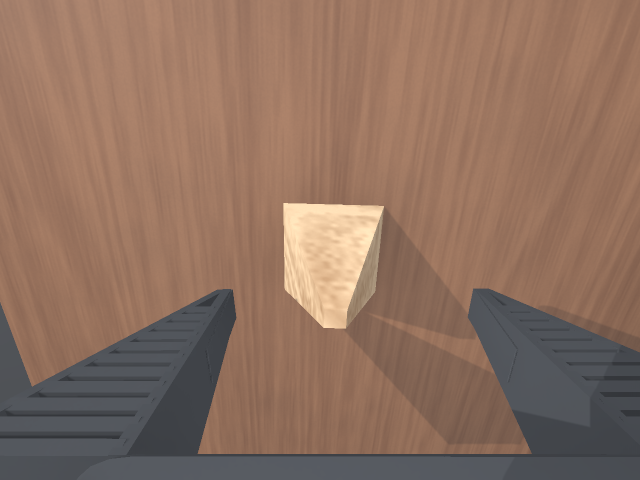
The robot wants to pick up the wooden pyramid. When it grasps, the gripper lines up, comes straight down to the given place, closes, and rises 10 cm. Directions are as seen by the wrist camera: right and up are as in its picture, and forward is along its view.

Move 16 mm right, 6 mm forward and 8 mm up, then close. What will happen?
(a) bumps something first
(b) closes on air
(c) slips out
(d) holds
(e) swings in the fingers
d
